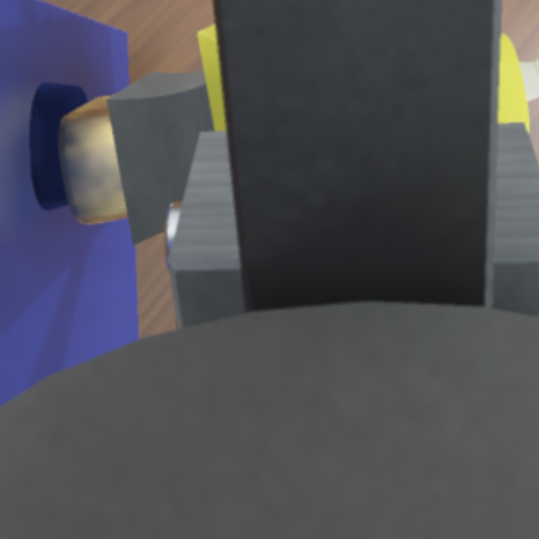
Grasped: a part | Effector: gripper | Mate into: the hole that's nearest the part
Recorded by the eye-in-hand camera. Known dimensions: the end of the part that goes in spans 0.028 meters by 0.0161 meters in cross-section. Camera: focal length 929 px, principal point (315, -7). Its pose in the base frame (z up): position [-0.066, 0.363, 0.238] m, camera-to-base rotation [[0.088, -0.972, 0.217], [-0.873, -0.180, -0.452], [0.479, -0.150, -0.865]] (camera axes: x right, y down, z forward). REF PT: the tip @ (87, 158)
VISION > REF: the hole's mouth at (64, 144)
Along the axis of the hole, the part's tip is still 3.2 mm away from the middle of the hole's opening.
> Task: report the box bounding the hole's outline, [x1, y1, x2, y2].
[29, 81, 92, 210]

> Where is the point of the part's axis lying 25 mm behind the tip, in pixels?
(251, 129)

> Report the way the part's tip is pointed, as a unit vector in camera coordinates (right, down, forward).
[-0.98, 0.17, 0.01]

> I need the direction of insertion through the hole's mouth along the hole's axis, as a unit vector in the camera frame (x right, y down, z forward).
[-1.00, 0.07, 0.03]

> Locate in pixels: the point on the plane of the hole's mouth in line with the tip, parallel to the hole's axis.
(66, 159)

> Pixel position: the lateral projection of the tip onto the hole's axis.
(85, 142)

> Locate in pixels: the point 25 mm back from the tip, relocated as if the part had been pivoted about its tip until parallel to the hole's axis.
(252, 147)

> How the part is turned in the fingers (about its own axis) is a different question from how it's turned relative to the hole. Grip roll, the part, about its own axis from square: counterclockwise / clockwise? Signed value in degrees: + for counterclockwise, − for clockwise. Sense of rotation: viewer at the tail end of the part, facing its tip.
-23

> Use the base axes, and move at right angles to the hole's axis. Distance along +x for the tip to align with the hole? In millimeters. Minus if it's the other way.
+2.2

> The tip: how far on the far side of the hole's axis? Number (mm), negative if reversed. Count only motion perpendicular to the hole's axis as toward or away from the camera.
+0.8

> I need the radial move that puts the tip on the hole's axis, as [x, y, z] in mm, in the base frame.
[2.2, 0.8, 0.7]

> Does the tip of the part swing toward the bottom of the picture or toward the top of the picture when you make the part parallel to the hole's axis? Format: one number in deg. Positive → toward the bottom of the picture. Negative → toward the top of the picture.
-6

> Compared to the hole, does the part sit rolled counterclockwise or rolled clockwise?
counterclockwise

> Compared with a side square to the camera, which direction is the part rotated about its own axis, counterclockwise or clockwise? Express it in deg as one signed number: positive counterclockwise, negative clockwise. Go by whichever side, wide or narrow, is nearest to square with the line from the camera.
+9

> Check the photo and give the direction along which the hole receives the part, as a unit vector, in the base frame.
[-0.15, 0.84, -0.52]
